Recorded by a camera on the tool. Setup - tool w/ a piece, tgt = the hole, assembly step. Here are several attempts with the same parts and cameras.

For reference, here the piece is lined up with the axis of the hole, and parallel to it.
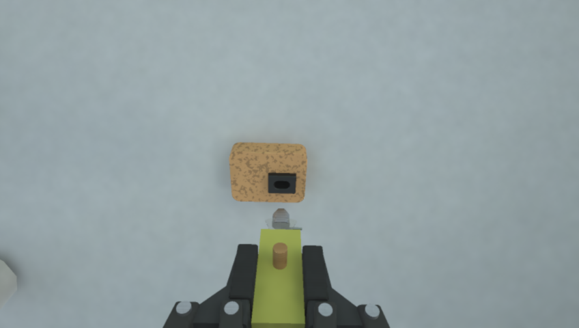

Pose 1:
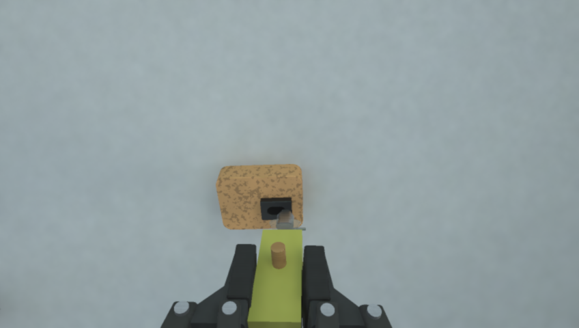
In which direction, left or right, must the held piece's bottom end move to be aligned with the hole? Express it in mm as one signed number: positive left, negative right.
+5.0
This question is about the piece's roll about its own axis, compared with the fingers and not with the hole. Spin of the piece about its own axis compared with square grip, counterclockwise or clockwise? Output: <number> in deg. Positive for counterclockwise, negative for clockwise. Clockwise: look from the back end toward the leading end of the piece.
+4.3
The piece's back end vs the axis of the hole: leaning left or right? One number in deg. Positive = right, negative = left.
-2.8
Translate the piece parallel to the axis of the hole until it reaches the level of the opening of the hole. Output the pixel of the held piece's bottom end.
(285, 211)
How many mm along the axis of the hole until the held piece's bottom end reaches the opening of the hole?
0.3 mm
